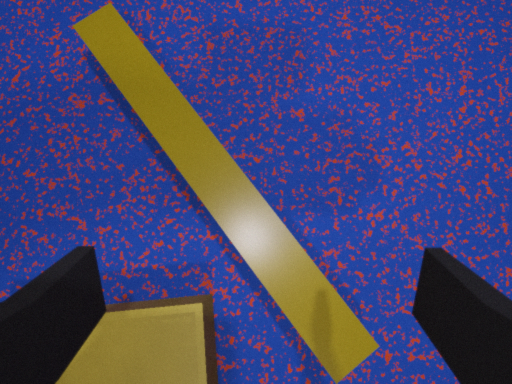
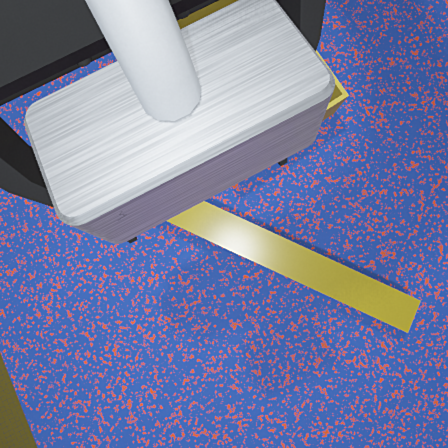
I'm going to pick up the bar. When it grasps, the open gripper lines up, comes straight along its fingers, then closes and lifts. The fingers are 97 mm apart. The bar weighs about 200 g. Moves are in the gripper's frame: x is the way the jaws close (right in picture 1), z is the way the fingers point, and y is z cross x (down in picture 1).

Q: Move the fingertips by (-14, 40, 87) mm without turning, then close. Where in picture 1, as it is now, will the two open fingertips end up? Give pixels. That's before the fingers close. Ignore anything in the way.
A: (159, 251) and (314, 252)

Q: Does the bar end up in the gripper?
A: No
